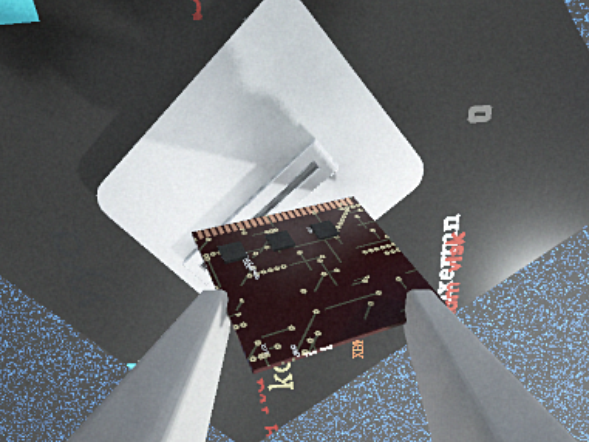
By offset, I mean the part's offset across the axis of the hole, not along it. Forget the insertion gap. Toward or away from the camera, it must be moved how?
Away from the camera
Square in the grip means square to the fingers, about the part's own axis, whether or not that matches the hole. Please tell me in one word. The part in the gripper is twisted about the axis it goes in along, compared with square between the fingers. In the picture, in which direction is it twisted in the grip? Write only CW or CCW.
CW
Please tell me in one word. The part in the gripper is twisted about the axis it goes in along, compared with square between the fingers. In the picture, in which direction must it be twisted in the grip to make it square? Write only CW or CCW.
CCW
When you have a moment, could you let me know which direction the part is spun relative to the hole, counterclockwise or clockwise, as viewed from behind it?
Clockwise
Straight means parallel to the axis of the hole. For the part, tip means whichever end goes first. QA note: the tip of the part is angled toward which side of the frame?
Left
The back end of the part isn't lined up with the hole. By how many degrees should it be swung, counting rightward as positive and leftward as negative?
-28°
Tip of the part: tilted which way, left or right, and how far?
28° to the left
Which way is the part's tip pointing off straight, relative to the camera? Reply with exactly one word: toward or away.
toward
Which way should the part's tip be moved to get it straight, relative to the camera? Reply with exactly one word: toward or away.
away
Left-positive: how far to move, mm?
6 mm
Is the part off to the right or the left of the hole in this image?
The right
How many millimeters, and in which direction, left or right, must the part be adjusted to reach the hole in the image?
6 mm, left
